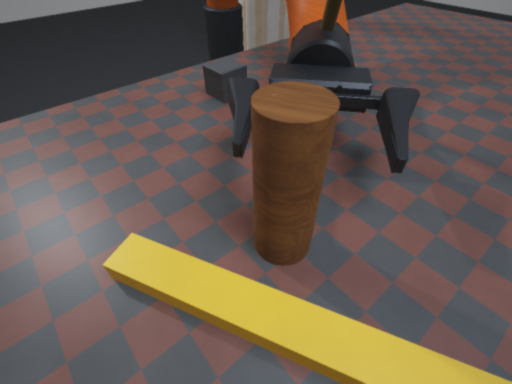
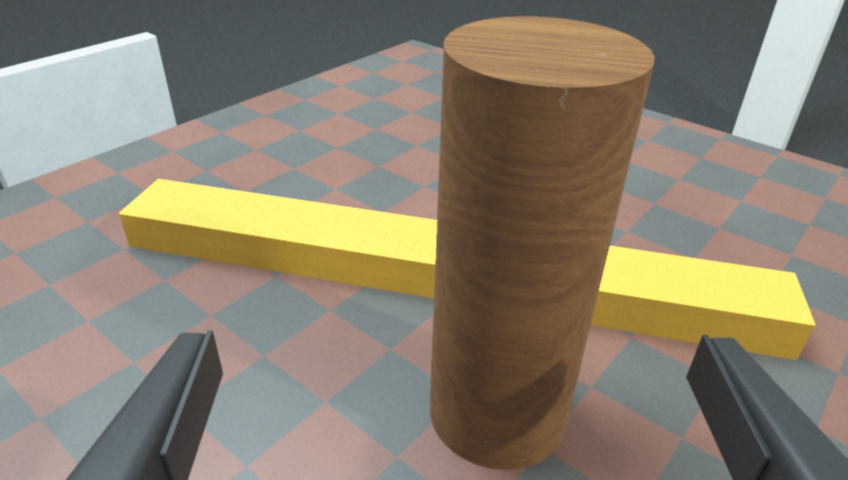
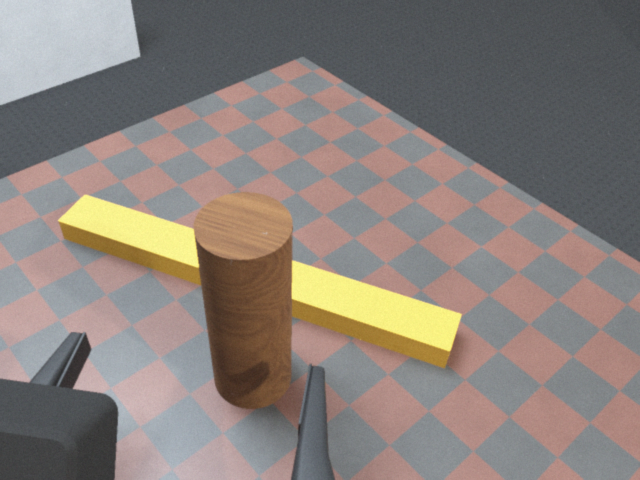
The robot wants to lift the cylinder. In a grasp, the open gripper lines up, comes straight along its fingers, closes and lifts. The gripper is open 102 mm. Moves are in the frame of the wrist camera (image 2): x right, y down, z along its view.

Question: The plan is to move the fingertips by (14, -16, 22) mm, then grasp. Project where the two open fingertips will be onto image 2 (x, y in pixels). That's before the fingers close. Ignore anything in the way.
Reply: (304, 272) and (710, 276)

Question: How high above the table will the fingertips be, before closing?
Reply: 56 mm

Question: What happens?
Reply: It's held firmly, and lifts cleanly.
